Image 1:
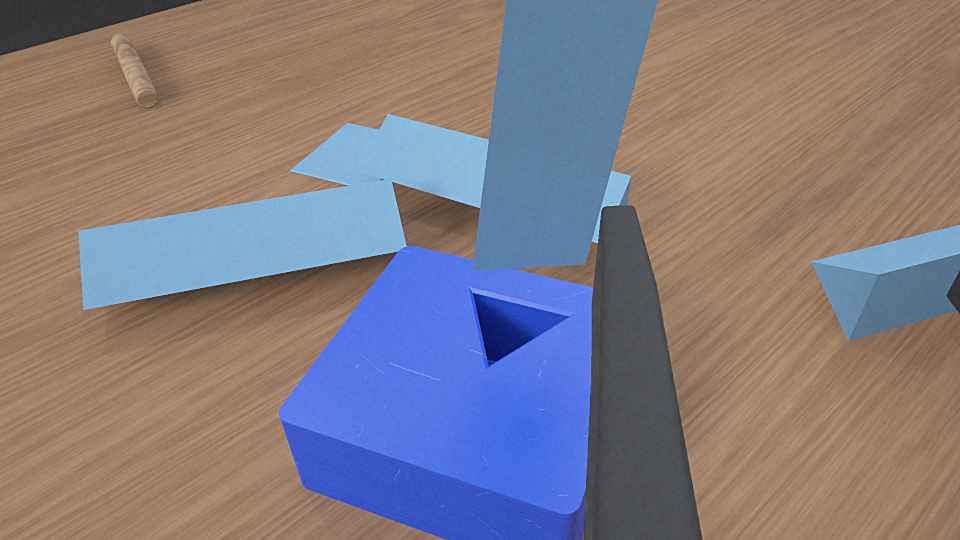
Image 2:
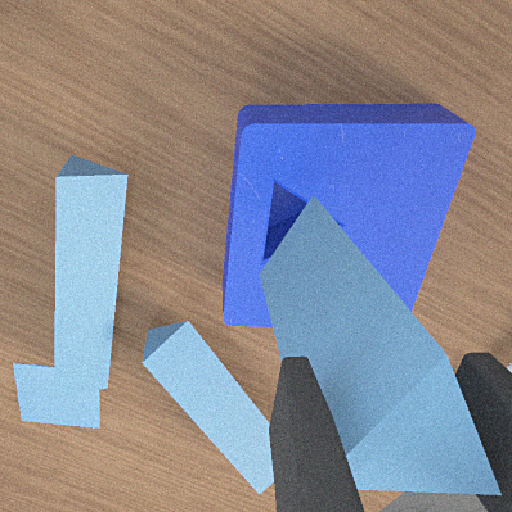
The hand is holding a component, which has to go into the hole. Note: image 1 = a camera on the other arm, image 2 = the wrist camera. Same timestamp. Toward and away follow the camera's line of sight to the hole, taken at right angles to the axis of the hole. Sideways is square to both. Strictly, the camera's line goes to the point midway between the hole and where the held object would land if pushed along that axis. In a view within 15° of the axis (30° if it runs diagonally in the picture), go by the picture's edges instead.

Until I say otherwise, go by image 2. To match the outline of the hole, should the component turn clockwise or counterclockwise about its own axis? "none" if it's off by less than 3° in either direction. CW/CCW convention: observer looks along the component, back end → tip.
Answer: Counterclockwise
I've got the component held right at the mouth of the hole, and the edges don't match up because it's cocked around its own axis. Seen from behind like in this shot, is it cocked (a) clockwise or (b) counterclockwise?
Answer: a
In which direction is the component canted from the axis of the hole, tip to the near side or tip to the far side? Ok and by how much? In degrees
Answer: Far side, 7°
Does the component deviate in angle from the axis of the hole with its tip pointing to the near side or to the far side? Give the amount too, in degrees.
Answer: Far side, 7°
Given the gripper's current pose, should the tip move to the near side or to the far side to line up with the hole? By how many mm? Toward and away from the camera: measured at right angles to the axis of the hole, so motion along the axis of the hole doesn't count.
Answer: Far side, 3 mm
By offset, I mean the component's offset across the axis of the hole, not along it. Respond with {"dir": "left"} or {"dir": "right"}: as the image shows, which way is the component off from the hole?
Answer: {"dir": "right"}
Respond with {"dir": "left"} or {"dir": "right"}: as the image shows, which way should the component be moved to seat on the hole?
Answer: {"dir": "left"}
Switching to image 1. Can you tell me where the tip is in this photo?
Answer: [521, 245]
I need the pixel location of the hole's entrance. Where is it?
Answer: [510, 321]
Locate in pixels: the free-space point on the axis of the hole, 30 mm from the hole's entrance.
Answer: [510, 235]
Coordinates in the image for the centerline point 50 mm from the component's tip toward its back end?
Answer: [556, 58]
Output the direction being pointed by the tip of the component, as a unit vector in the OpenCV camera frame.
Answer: [-0.10, 0.73, 0.68]
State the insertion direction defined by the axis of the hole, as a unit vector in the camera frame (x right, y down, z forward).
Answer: [0.02, 0.76, 0.65]
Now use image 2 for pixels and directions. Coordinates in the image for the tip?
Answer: [306, 248]
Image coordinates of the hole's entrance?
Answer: [292, 224]
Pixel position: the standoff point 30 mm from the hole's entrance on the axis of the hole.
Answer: [303, 260]
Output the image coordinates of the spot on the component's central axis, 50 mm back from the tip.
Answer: [340, 309]
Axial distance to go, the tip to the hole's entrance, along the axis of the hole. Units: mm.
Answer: 28 mm
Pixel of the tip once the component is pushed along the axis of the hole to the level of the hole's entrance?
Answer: [296, 215]
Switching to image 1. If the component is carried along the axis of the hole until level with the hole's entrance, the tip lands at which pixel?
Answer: [520, 325]
